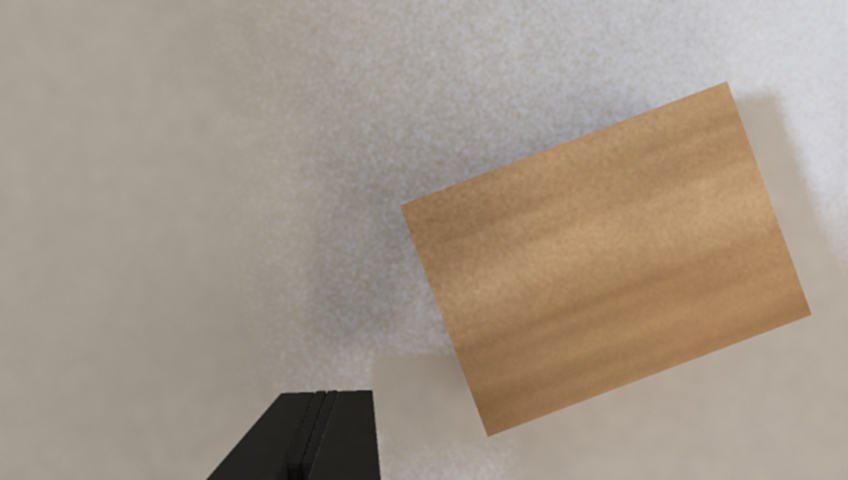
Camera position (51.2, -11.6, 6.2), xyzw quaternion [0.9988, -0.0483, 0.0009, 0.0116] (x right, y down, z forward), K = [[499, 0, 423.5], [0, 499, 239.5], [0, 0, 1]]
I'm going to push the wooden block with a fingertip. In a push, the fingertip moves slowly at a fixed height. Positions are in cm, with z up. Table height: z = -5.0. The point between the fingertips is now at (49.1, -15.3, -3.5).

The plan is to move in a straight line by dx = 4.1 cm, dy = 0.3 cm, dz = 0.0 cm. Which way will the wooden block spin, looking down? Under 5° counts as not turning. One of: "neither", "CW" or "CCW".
CCW

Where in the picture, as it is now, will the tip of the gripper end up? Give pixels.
(537, 393)

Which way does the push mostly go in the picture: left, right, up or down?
right
